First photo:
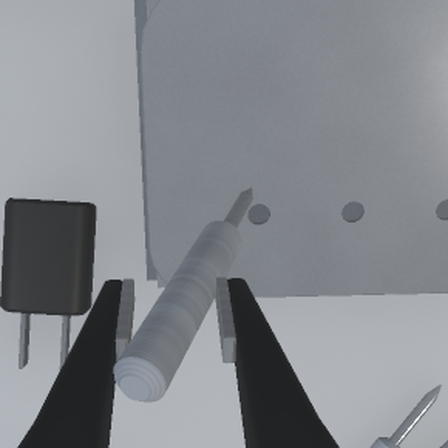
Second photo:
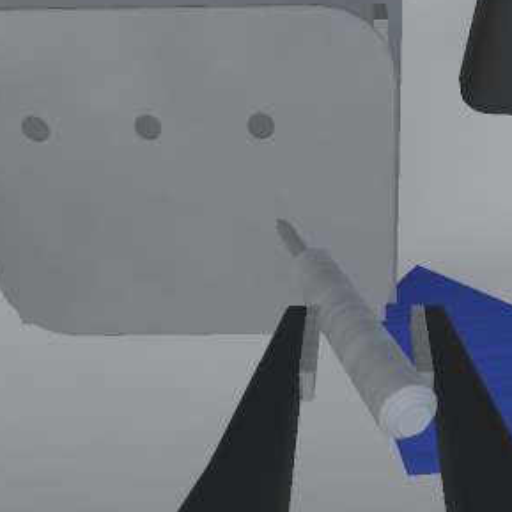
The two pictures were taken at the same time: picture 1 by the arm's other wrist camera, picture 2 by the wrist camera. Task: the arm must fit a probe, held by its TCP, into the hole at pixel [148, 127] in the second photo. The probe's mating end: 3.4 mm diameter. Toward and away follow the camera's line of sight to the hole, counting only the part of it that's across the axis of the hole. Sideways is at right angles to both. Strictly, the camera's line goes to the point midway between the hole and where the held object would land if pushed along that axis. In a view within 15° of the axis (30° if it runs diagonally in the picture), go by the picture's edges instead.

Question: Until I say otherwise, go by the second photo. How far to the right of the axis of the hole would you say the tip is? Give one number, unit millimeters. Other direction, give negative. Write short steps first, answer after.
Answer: Tip at x=278, y=219, hole at x=148, y=127
Gap along the axis ≈ 18.8 mm
Pushed straight in, it lands at x=285, y=180
Its miss has a component of 147.7 px right
Scale that way ≈ 4.33 px/mm
Offset = 147.7 / 4.33 = 34.1 mm
=> 34.1
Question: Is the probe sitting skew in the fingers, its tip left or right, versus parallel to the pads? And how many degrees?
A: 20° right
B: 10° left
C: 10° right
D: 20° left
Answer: D
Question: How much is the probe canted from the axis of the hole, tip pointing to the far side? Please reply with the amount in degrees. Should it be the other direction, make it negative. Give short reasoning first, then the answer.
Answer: Tip at x=278, y=219
50 mm back along its center line: x=356, y=335
If it were straight, that would be at x=247, y=376
The difference has a component of 62.6 px to the near side
At about 4.98 px/mm, that's 62.6 / 4.98 = 12.6 mm
Its back end leans asin(12.6 / 50) = 15° that way, so its tip points to the far side
=> 15
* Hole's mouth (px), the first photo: x=352, y=212
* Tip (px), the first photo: x=251, y=188
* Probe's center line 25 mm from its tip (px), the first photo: x=222, y=237
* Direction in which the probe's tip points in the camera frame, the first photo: [0.35, -0.47, 0.81]
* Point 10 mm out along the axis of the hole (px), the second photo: x=136, y=145
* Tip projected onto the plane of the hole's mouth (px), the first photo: x=242, y=166
